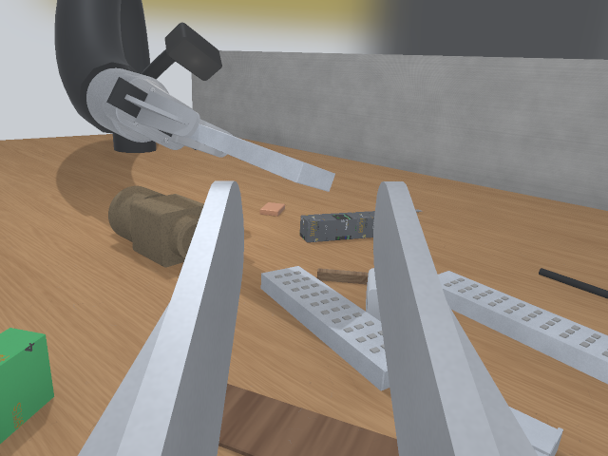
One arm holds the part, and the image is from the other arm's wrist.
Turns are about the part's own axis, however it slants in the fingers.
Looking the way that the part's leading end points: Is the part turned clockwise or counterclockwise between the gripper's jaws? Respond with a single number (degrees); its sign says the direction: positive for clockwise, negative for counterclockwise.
11
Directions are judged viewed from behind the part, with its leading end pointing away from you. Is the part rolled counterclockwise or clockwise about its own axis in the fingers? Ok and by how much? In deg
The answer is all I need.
11 deg clockwise
